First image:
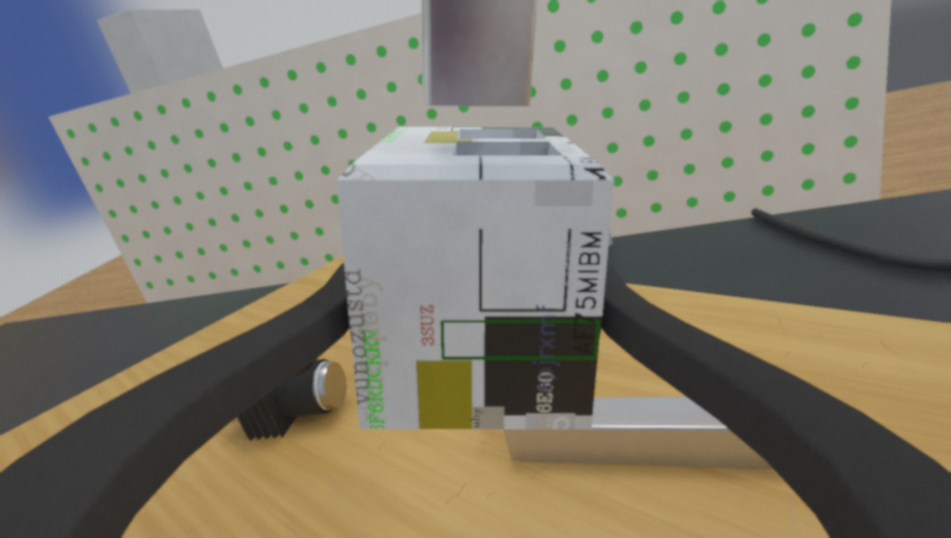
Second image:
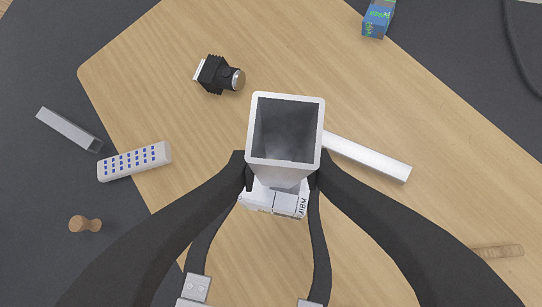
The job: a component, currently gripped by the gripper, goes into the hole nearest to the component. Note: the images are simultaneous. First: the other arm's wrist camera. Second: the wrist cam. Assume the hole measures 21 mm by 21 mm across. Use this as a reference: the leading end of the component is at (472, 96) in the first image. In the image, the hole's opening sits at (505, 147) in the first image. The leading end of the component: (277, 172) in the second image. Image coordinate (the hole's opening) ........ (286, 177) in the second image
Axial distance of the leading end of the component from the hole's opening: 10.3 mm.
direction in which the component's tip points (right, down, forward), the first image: [-0.03, 0.88, 0.47]
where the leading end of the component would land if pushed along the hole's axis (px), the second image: (277, 175)
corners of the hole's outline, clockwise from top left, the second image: (275, 160), (304, 166), (298, 195), (268, 189)
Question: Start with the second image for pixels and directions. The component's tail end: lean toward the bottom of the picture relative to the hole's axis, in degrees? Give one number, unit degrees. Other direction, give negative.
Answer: +8
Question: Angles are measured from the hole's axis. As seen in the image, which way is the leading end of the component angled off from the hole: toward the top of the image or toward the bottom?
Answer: top
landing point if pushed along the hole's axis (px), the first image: (473, 147)
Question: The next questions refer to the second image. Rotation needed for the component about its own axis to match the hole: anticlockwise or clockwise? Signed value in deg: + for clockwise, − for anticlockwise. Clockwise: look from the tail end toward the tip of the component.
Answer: +6
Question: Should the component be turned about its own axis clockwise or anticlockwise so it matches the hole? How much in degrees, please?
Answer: 6° clockwise
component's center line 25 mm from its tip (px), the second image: (278, 168)
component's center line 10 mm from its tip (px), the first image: (474, 42)
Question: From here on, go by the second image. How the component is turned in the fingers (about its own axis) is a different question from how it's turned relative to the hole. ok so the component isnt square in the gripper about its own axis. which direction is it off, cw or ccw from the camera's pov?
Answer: cw
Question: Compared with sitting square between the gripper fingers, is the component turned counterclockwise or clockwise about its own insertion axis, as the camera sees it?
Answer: Clockwise
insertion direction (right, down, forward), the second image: [0.00, 0.28, 0.96]
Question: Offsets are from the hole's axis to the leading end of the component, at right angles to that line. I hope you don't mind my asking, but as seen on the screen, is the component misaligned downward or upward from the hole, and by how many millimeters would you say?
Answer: Upward, 1.6 mm
